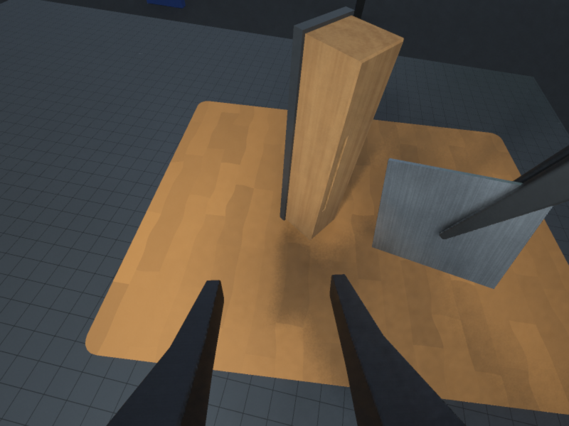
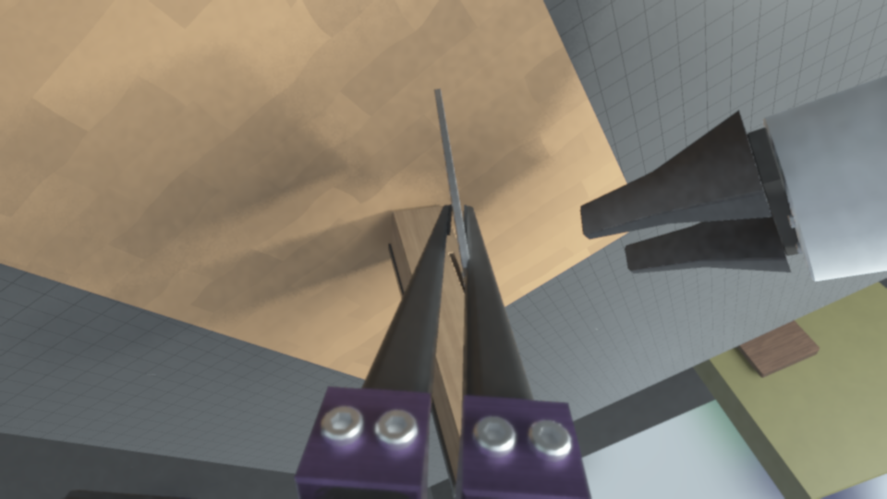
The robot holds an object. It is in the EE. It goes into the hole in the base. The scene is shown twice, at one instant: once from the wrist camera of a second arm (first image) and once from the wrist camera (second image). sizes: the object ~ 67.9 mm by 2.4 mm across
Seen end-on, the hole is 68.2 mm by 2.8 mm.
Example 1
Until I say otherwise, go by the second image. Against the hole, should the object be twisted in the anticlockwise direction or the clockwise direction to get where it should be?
anticlockwise
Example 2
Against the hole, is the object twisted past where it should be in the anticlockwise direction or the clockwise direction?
clockwise
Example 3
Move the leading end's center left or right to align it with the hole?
right
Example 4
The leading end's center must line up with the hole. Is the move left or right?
right
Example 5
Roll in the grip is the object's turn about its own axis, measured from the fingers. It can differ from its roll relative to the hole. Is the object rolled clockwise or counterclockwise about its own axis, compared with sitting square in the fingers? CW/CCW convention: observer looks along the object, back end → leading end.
counterclockwise
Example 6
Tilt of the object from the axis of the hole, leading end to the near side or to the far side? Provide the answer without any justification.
far side
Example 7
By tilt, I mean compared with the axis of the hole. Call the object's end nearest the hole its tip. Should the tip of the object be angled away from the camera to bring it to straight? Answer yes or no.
no
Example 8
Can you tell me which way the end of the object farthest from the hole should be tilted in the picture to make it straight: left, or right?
Right
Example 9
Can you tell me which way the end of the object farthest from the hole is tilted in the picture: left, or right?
Left
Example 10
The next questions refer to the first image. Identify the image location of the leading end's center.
[379, 208]
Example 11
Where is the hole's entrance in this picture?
[333, 180]
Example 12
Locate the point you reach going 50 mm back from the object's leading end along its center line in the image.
[473, 233]
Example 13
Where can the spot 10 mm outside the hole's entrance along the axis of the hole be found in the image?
[345, 189]
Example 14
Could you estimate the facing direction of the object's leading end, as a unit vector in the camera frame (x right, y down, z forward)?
[-0.85, -0.28, 0.45]
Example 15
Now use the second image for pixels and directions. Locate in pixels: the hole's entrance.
[469, 301]
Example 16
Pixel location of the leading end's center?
[462, 256]
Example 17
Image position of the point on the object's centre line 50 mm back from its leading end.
[454, 202]
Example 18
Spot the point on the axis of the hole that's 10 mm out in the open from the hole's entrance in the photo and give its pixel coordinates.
[472, 289]
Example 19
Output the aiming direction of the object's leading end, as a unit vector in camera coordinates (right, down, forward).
[0.09, 0.40, 0.91]
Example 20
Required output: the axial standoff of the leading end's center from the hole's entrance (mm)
32.5 mm
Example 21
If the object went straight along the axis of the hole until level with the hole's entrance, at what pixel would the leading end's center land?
[454, 297]
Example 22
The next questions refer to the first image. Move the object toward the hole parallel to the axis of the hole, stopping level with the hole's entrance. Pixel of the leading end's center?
[338, 178]
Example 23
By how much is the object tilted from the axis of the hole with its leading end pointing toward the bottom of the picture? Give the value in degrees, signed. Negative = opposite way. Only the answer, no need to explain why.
21
